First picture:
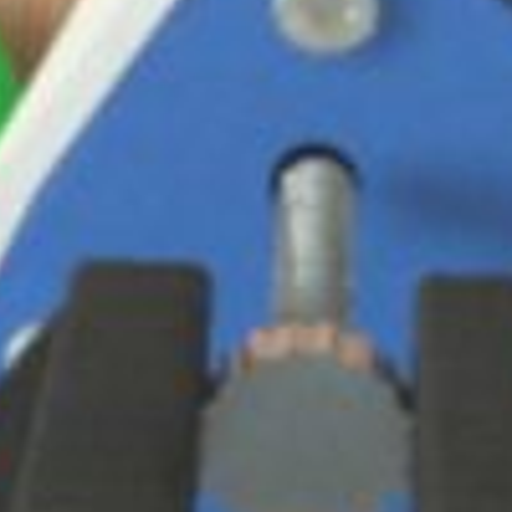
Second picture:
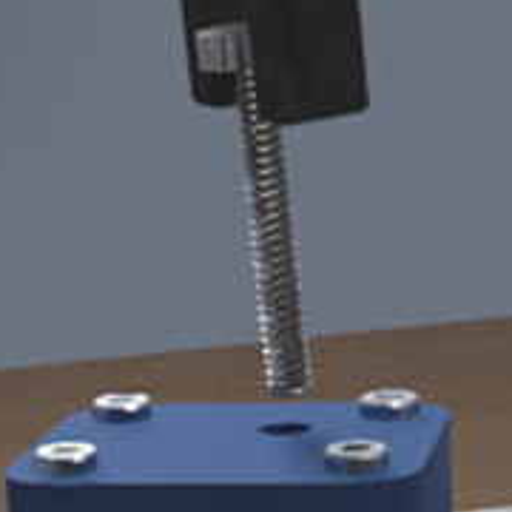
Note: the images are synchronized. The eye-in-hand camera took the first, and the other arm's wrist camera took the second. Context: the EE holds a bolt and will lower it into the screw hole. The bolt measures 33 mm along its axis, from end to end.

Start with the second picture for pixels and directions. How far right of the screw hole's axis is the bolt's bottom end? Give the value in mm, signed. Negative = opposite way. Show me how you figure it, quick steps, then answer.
Leading end at [290, 391], screw hole at [284, 428]
Gap along the axis ≈ 3.4 mm
Pushed straight in, it lands at [292, 428]
Its miss has a component of 8.2 px right
Scale that way ≈ 11.1 px/mm
Offset = 8.2 / 11.1 = 0.7 mm
=> 0.7
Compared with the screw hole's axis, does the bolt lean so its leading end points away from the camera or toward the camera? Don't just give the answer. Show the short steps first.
If it were straight, the bolt would be seen about 78° from end-on
It's seen about 75° from end-on
Its back end leans 78 - 75 = 3° toward the camera, so its leading end points away from the camera
=> Away
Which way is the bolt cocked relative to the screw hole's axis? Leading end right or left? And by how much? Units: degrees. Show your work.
Leading end at [290, 391]
20 mm back along its center line: [266, 173]
If it were straight, that would be at [280, 170]
The difference has a component of 13.5 px left
At about 11.39 px/mm, that's 13.5 / 11.39 = 1.2 mm
Its back end leans asin(1.2 / 20) = 3° that way, so its leading end points right
=> Right, 3°
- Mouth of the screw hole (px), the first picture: [315, 186]
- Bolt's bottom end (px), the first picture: [317, 191]
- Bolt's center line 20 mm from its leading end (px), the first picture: [311, 335]
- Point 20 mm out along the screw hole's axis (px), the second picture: [273, 209]
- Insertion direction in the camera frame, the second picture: [0.07, 0.97, 0.22]
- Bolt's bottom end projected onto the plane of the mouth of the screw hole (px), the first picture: [320, 174]
